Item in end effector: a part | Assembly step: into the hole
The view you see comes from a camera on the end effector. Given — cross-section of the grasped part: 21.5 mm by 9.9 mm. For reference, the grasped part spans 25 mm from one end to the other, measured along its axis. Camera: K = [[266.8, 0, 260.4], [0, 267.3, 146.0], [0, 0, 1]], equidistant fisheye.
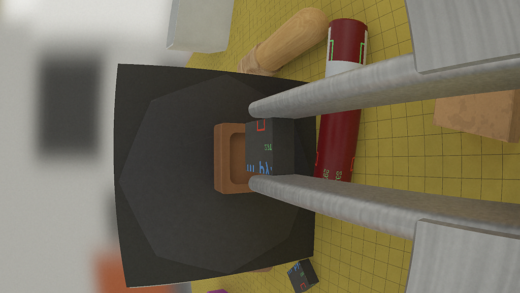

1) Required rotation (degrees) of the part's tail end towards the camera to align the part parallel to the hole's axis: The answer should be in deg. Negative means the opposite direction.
0.4
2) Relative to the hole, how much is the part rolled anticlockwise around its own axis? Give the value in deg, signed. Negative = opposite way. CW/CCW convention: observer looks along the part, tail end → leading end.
0.0
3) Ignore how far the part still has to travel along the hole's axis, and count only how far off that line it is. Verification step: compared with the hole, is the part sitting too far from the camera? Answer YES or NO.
NO
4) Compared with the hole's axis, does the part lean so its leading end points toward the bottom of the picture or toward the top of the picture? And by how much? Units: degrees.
0.4° down
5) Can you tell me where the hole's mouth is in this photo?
[244, 158]
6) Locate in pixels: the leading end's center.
[255, 146]
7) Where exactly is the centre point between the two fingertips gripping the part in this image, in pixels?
[272, 146]
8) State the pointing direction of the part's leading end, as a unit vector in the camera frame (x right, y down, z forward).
[-0.45, 0.01, 0.89]
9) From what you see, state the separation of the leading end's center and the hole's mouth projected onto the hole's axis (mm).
28.2
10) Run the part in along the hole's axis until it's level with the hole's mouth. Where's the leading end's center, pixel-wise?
[233, 147]
